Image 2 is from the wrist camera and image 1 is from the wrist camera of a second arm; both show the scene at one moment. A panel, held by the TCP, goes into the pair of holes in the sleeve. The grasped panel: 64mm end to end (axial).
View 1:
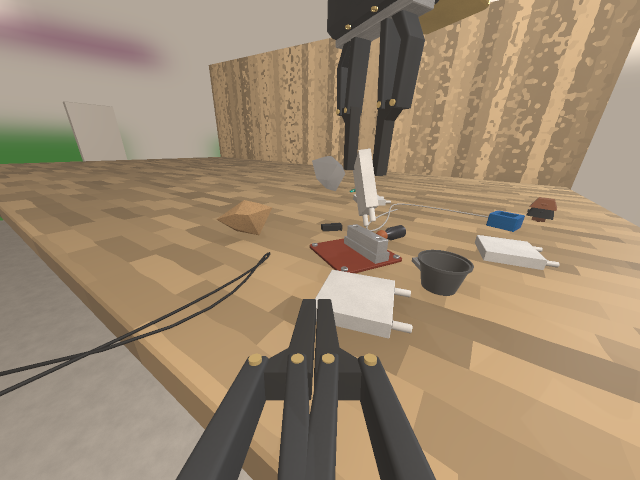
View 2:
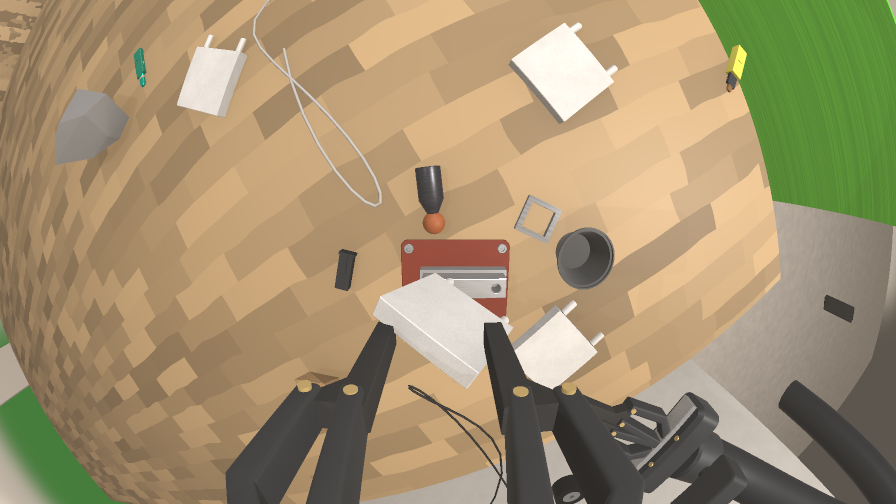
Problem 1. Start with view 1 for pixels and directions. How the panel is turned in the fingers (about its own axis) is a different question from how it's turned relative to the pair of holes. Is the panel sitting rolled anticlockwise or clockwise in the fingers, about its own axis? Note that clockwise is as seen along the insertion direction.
Clockwise
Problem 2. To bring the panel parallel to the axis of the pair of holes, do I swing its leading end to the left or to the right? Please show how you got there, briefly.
Leading end at [369, 223]
50 mm back along its center line: [362, 173]
If it were straight, that would be at [375, 170]
The difference has a component of 12.6 px to the left
At about 1.07 px/mm, that's 12.6 / 1.07 = 11.8 mm
Its back end leans asin(11.8 / 50) = 14° that way, so its leading end points to the right
Answer: Left
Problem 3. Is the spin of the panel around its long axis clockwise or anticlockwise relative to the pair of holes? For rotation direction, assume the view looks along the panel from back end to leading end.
Clockwise
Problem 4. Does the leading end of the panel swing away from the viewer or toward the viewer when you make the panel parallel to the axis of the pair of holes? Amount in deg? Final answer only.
Away, 23°
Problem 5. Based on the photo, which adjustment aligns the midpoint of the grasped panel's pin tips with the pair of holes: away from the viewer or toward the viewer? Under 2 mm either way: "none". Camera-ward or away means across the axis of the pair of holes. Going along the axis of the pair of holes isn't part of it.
Away
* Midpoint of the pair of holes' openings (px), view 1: [366, 232]
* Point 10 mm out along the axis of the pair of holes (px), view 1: [367, 222]
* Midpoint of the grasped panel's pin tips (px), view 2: [477, 300]
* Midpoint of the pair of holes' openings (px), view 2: [464, 289]
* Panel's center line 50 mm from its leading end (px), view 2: [436, 331]
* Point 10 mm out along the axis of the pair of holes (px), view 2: [465, 294]
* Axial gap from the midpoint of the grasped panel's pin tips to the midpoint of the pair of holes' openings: 11.3 mm
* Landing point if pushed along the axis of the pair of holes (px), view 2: [475, 294]
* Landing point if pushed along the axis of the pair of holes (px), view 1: [368, 234]
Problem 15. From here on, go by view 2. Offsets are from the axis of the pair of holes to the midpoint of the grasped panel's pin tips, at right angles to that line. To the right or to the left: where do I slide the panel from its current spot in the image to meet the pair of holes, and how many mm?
To the left, 6.3 mm
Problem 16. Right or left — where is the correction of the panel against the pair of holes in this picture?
Left
